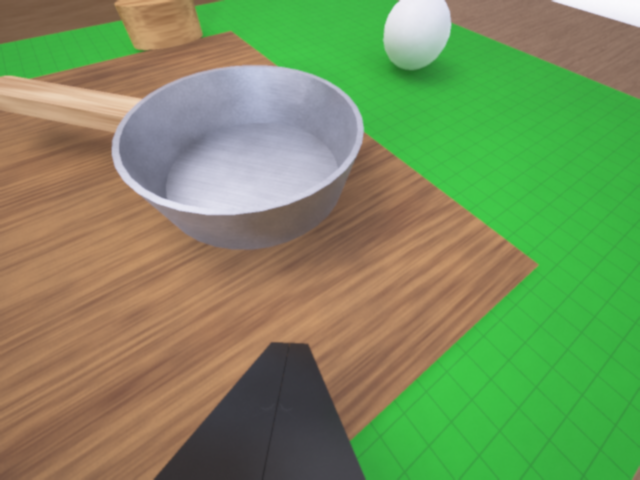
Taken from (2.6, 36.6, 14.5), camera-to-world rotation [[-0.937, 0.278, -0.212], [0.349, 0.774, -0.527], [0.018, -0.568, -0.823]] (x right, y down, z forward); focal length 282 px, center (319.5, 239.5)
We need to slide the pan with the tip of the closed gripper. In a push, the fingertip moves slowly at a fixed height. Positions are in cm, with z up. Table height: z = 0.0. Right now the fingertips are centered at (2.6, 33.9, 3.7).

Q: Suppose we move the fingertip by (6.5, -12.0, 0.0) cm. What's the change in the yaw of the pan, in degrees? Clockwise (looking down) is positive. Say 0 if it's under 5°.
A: 0
